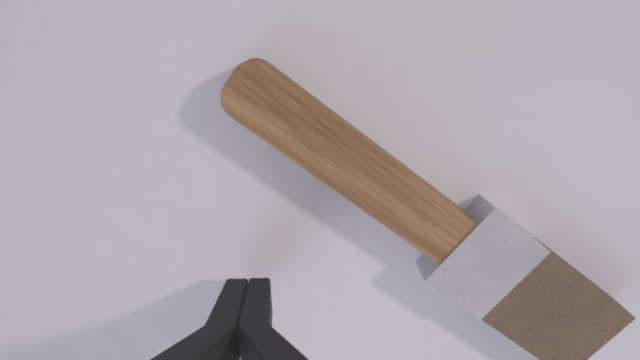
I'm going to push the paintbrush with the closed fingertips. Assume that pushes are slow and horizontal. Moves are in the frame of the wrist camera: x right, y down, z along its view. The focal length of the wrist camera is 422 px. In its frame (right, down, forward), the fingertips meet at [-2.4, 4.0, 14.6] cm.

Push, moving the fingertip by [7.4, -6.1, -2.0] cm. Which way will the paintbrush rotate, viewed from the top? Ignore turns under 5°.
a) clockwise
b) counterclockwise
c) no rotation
a

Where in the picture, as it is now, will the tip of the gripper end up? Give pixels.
[486, 109]

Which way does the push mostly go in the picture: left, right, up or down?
right

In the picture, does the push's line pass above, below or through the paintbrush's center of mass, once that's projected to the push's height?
Above it
